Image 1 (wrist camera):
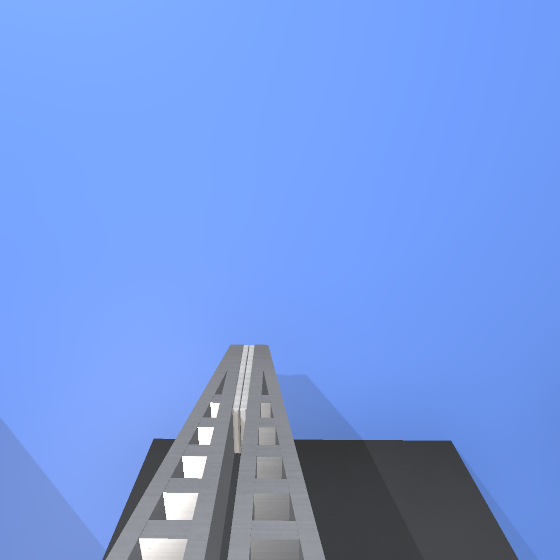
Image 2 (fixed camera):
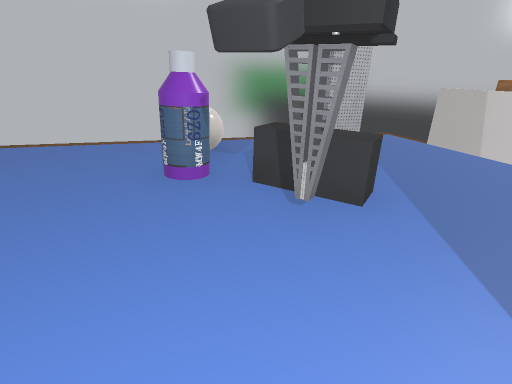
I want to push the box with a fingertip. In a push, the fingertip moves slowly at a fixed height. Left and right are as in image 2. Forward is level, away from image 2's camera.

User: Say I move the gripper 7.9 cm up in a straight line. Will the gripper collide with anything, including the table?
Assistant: No.
